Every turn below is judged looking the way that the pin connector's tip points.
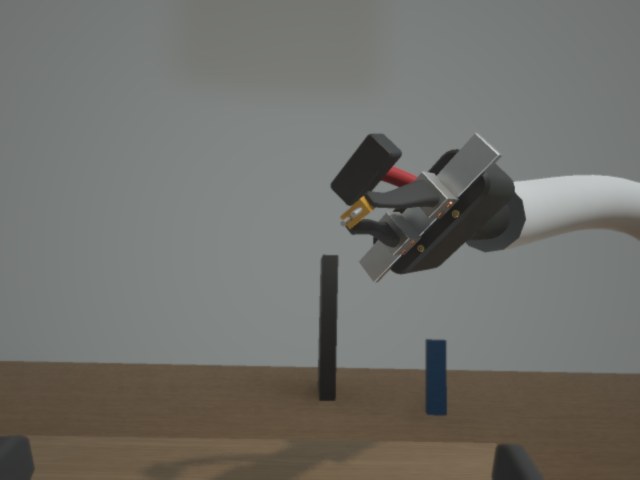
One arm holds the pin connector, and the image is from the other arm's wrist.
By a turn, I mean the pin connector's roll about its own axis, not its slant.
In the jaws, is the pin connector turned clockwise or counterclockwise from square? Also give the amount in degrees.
8.9° counterclockwise
